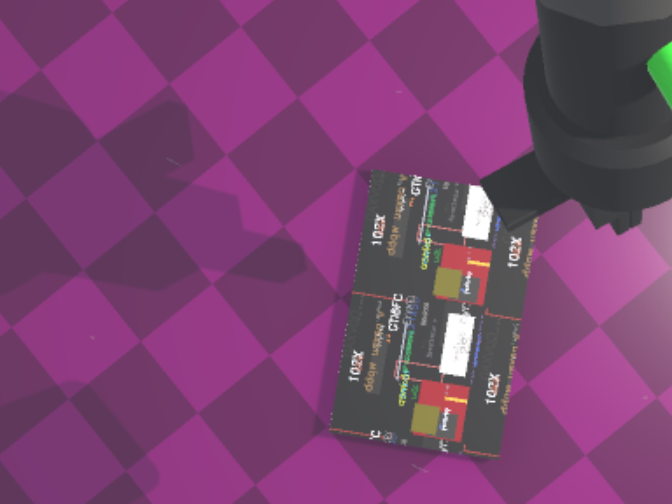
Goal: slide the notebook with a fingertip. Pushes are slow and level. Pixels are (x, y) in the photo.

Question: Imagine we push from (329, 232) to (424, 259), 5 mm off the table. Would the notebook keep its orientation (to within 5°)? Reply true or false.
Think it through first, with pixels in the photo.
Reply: In the photo, it goes mostly right.
The center of mass is at (435, 314).
The push's line passes above the center of mass.
Pushing right, above the center of mass, turns it clockwise.
Answer: false
